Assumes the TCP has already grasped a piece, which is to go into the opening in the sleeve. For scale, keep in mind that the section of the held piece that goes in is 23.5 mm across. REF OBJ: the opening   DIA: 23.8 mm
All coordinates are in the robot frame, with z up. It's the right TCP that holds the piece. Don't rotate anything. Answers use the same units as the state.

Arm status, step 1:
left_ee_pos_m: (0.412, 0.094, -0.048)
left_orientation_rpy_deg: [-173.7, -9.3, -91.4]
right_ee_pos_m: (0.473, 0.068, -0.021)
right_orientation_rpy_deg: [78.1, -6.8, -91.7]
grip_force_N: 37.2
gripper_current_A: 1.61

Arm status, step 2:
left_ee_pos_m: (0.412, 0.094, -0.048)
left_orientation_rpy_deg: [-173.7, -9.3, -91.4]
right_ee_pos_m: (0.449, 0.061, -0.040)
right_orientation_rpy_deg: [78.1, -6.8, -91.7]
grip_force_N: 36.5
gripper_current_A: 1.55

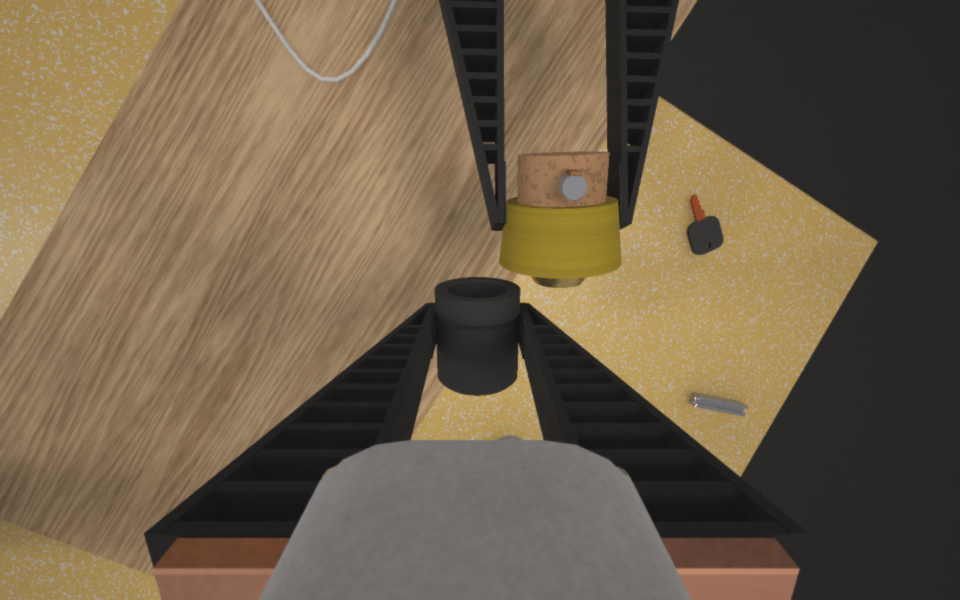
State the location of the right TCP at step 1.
(0.473, 0.068, -0.021)
